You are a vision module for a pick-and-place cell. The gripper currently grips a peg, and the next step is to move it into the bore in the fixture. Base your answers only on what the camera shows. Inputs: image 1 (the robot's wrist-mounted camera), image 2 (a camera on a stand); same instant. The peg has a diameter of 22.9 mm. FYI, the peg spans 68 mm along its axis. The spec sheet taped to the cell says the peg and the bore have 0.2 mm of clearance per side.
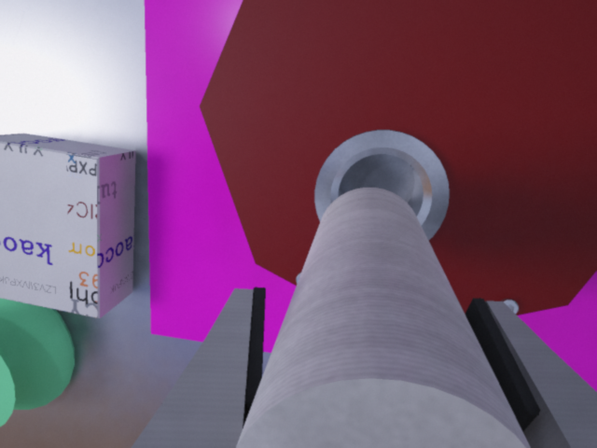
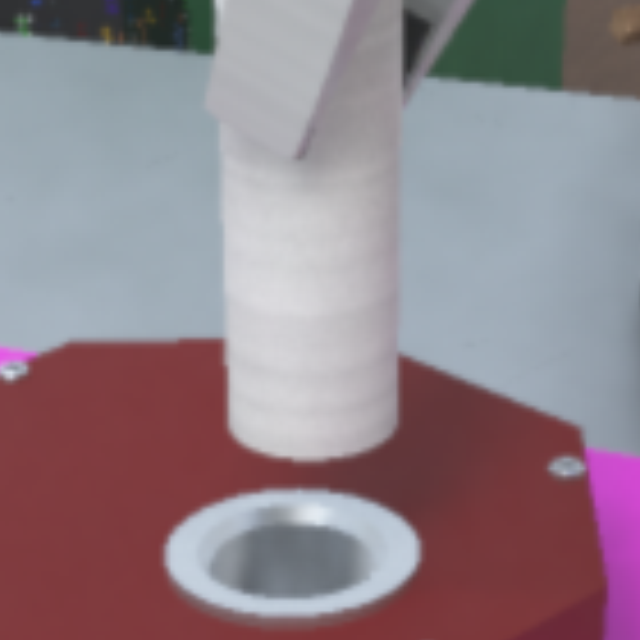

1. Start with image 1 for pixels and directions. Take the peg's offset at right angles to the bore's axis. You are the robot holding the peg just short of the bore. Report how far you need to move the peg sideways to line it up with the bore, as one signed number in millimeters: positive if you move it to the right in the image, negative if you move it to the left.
+3.3 mm

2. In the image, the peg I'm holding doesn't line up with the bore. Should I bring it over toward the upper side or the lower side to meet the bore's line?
upper

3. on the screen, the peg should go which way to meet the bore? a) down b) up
b
